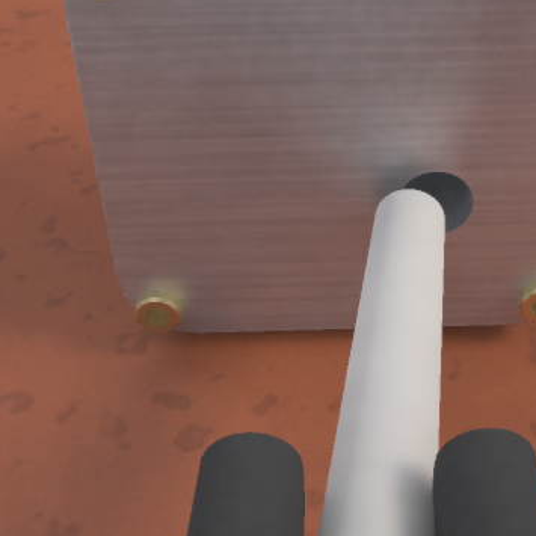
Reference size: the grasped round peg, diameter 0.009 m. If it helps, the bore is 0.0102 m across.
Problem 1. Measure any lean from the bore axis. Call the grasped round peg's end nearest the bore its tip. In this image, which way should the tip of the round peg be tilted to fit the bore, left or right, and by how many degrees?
Left, 7 degrees
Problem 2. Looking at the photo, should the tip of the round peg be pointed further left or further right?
It should be pointed further left.
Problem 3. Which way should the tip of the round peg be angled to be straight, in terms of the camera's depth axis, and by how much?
Toward the camera, 4°
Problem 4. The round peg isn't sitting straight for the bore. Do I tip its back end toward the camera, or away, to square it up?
Away
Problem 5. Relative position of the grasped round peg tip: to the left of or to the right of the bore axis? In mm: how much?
left, 3.6 mm
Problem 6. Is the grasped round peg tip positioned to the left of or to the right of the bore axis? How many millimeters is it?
left, 3.6 mm
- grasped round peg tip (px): (409,219)
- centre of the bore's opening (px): (435,204)
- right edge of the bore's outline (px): (473,198)
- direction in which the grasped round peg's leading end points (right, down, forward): [0.11, -0.41, 0.91]
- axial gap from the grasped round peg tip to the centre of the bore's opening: 3.5 mm
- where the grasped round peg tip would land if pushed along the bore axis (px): (407,203)
